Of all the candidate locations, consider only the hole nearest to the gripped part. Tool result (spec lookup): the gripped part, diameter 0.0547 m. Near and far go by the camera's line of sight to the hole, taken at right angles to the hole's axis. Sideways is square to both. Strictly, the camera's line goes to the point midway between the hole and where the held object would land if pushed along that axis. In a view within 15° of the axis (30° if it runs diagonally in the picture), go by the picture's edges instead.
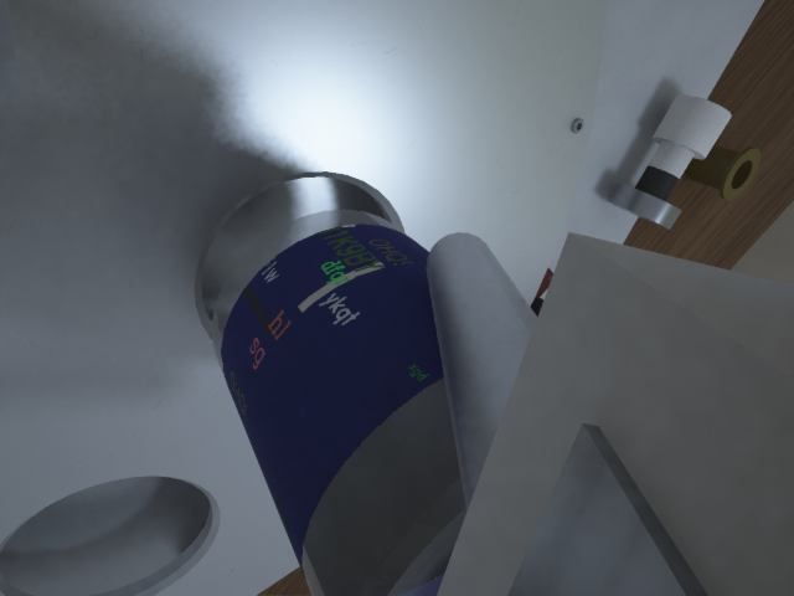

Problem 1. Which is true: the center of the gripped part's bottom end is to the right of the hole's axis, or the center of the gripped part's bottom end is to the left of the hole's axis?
left

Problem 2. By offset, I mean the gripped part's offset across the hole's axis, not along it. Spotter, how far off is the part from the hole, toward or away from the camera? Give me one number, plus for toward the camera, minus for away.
+1.6 mm

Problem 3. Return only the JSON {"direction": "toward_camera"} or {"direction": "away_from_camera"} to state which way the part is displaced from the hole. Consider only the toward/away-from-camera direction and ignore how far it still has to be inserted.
{"direction": "toward_camera"}

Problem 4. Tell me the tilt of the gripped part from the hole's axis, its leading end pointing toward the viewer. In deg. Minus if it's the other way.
0
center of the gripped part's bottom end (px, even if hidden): (324, 310)
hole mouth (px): (312, 280)
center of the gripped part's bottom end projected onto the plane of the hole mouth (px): (302, 281)
